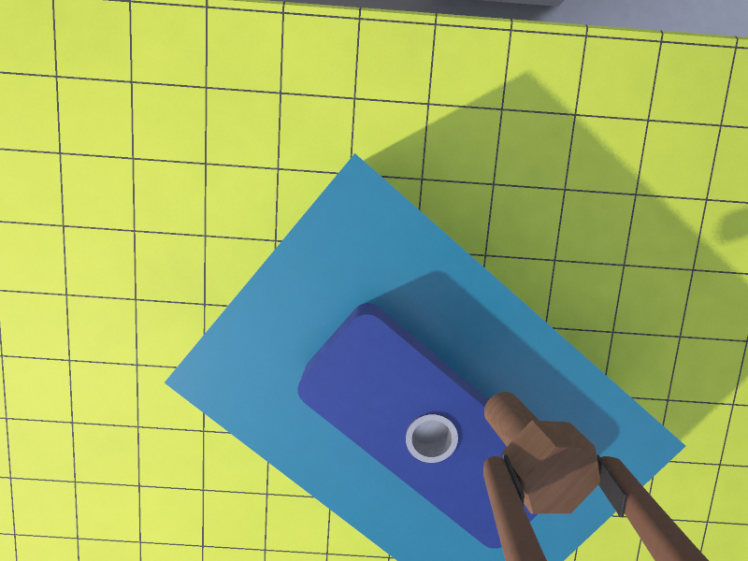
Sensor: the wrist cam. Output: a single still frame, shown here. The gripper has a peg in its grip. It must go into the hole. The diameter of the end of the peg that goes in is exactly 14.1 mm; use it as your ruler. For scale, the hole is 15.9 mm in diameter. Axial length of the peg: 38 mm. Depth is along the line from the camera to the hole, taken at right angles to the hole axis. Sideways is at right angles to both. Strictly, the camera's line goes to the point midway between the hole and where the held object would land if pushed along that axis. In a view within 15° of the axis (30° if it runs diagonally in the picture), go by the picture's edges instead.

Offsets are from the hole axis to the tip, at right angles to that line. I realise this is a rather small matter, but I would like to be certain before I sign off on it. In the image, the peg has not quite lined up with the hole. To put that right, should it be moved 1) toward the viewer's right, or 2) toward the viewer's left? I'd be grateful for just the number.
2

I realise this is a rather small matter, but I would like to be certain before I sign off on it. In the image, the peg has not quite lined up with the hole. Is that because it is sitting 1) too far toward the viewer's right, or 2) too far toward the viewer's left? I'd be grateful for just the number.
1

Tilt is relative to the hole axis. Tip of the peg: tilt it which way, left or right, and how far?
9° to the right

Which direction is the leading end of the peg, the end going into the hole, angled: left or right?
left

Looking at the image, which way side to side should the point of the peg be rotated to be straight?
Right

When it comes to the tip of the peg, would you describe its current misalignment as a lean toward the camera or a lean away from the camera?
Toward

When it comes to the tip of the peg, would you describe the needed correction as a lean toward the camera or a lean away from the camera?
Away

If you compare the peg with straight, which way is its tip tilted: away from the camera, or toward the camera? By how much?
Toward the camera, 11 degrees

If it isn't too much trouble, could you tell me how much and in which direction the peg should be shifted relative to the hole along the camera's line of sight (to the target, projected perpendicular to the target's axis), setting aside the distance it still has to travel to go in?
6.9 mm away from the camera
